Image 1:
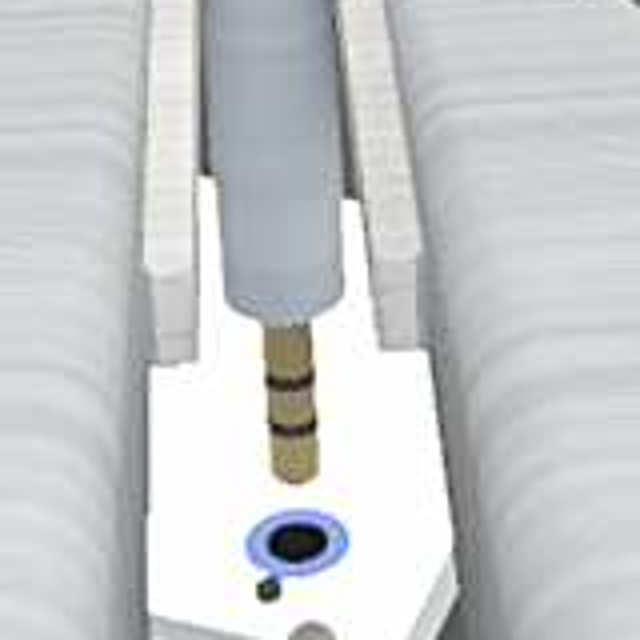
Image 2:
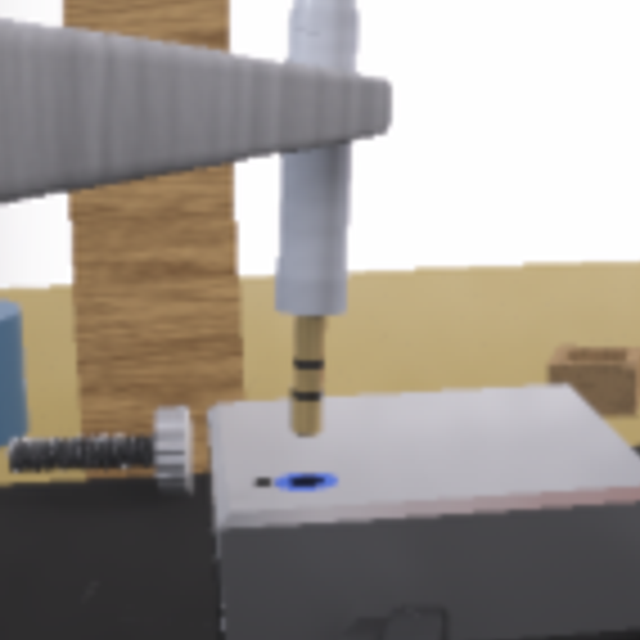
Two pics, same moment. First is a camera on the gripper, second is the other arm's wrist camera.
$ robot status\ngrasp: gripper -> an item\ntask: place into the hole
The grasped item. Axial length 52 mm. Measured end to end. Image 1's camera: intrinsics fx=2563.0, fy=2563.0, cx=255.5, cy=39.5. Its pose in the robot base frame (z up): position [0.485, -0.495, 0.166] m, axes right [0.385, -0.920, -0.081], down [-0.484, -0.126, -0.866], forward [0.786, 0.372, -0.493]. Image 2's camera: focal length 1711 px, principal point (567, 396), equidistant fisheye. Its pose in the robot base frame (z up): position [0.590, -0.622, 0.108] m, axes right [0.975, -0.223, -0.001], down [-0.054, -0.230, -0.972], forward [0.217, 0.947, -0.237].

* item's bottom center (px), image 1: (296, 477)
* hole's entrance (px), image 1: (297, 542)
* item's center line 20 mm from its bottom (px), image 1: (279, 207)
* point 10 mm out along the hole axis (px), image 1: (285, 422)
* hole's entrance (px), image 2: (306, 481)
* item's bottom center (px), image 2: (306, 434)
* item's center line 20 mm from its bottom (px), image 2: (312, 254)
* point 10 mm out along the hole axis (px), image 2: (303, 394)
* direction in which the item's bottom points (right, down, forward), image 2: [-0.07, 0.97, 0.22]
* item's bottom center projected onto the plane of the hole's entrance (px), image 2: (308, 482)
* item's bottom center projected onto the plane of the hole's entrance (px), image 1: (302, 542)

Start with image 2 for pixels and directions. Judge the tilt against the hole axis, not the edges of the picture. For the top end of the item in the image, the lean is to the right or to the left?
right

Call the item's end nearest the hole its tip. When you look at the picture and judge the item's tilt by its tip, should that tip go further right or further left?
The tip should go further right.

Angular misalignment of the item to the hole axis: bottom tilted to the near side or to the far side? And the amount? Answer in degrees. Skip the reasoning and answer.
1° to the near side

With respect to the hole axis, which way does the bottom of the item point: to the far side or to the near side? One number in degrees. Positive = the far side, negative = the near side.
-1

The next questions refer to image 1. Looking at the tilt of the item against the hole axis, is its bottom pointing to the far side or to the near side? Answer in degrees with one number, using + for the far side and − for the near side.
-4

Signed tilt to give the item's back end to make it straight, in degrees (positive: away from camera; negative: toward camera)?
-4°
